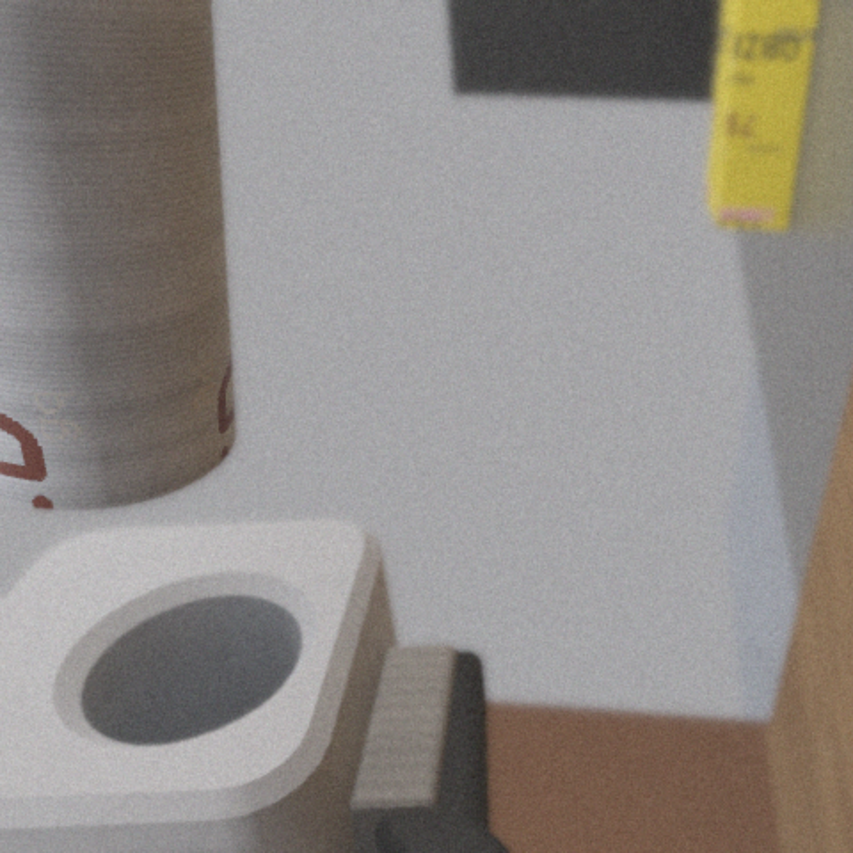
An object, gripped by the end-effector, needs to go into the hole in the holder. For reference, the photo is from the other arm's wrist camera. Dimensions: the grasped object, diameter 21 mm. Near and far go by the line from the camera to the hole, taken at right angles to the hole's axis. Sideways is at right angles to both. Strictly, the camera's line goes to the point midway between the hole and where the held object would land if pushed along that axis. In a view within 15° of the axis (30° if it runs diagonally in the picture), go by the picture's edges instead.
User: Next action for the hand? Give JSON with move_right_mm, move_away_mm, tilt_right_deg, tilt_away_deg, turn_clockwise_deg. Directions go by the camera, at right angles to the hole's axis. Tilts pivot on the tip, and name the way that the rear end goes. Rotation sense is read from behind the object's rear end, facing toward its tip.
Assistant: {"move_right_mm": 1.3, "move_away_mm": 5.1, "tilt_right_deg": -8, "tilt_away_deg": 7, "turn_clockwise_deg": 0}
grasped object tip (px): (106, 441)
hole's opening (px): (190, 648)
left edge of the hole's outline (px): (75, 692)
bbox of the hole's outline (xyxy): [75, 582, 298, 730]
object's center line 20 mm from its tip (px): (72, 211)
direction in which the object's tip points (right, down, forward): [-0.14, 0.85, 0.50]
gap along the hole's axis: 27.9 mm
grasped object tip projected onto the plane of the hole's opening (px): (187, 682)
